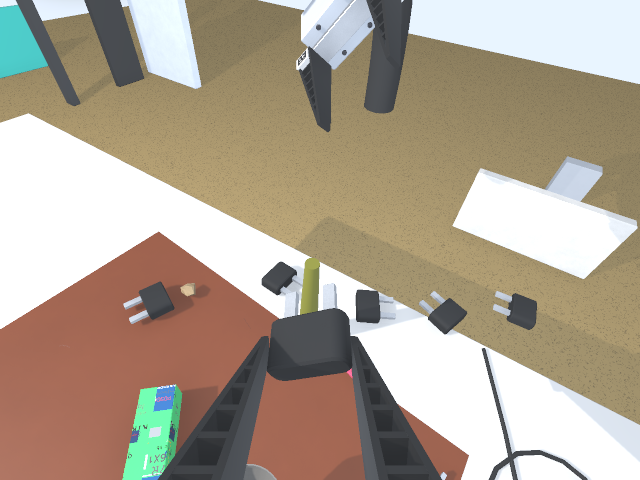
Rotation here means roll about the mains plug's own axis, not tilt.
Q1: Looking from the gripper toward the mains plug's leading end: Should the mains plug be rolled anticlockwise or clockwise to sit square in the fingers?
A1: clockwise
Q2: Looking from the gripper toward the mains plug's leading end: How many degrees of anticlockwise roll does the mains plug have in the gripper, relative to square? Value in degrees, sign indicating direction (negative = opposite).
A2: 22
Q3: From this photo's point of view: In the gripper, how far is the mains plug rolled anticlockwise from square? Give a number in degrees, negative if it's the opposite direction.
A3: 22
